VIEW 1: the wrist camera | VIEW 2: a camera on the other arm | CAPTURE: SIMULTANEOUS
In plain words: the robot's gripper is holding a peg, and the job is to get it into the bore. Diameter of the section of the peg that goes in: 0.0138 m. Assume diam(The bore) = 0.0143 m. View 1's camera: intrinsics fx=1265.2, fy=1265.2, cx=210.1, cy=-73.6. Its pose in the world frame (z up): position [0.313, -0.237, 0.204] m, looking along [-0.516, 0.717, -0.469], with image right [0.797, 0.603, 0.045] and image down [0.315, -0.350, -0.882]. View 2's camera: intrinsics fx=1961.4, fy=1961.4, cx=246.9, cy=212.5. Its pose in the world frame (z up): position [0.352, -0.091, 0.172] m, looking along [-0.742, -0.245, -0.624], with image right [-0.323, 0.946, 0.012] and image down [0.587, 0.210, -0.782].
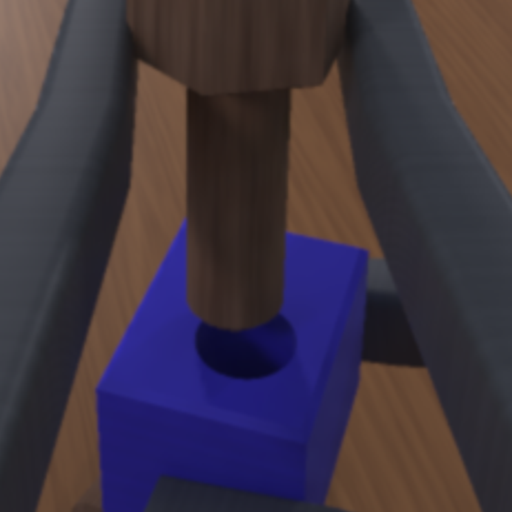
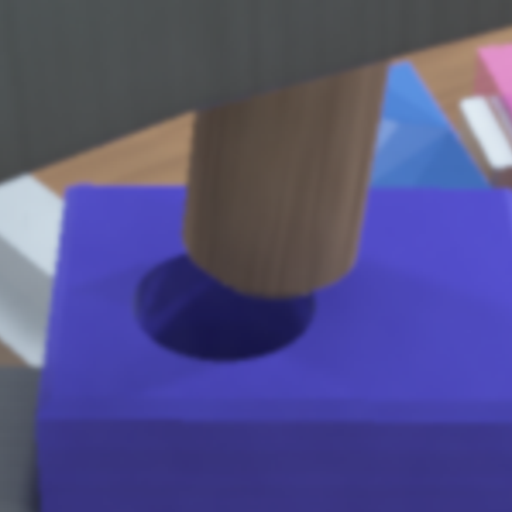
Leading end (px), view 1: (234, 308)
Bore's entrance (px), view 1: (245, 340)
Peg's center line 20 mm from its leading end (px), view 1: (237, 186)
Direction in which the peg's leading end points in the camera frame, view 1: [-0.01, 0.93, 0.36]
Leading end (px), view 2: (266, 260)
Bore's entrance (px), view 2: (224, 302)
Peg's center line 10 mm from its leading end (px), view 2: (281, 153)
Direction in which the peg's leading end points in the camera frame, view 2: [-0.11, 0.82, 0.56]
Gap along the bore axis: 2 mm
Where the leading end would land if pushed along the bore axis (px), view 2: (266, 282)
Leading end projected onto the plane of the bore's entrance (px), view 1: (234, 319)
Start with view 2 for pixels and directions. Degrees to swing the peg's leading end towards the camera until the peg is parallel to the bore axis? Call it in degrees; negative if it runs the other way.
-1
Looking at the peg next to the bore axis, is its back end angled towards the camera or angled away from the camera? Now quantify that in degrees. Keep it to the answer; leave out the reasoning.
1° away
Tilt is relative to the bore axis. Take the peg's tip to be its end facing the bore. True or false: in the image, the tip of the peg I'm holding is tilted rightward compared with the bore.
False
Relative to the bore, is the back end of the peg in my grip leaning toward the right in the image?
Yes
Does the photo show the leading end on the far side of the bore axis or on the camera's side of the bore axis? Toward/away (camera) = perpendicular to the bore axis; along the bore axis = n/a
Far side
